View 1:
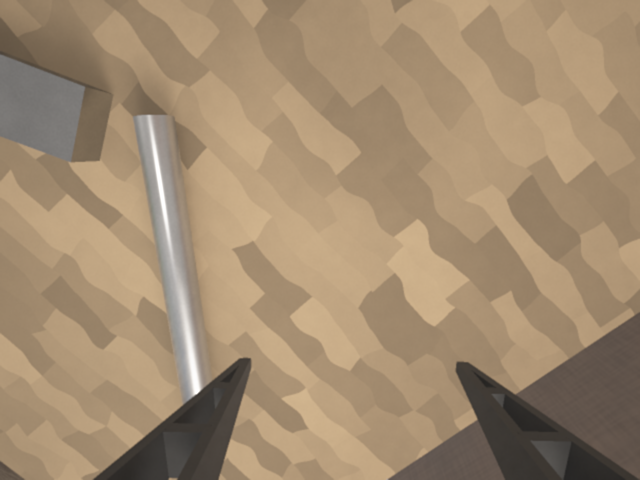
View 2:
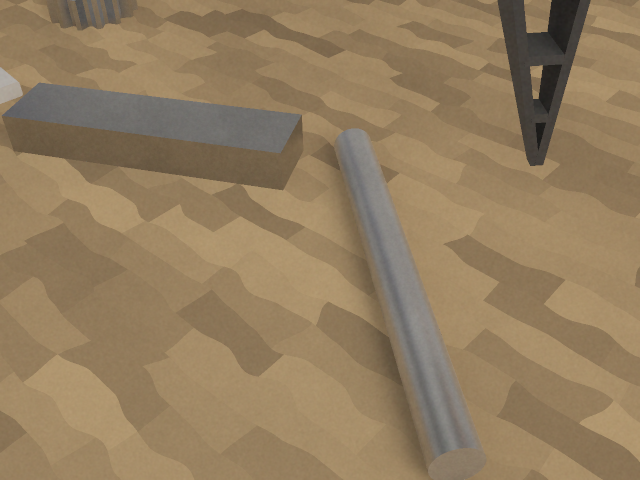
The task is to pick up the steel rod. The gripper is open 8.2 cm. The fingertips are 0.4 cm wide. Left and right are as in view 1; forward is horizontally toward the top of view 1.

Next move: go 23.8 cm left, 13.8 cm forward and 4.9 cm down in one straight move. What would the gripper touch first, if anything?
The steel bar
